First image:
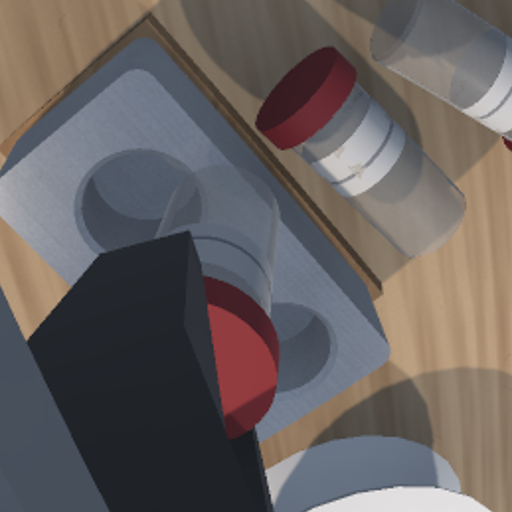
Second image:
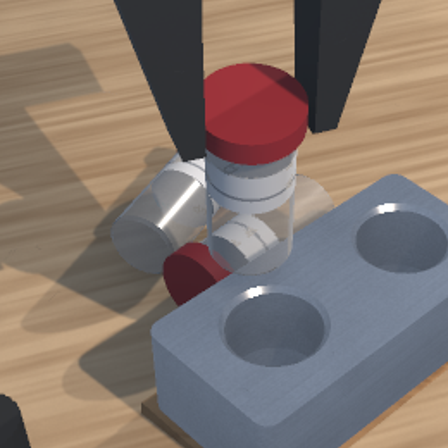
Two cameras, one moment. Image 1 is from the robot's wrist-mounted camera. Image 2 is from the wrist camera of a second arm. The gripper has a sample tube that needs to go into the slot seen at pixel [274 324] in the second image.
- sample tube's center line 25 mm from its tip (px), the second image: (250, 178)
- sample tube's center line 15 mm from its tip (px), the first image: (215, 252)
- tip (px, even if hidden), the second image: (250, 244)
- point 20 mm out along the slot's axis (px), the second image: (274, 266)
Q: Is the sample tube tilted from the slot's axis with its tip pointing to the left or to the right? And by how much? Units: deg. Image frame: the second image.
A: left, 1.2 degrees
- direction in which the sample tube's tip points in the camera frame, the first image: [0.19, -0.36, 0.91]
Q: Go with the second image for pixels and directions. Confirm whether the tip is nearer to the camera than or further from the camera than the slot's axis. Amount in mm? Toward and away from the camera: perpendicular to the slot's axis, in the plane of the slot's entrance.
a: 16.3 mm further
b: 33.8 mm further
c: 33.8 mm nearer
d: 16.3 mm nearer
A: a
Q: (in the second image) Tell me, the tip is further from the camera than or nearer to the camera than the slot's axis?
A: further
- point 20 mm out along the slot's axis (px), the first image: (135, 258)
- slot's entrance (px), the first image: (141, 212)
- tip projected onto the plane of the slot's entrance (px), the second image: (250, 278)
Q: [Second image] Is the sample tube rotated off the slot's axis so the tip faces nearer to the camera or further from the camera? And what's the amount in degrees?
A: further, 8.7 degrees
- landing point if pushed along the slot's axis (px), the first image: (221, 188)
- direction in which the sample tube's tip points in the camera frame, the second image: [-0.10, 0.63, 0.77]
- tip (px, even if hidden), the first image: (224, 214)
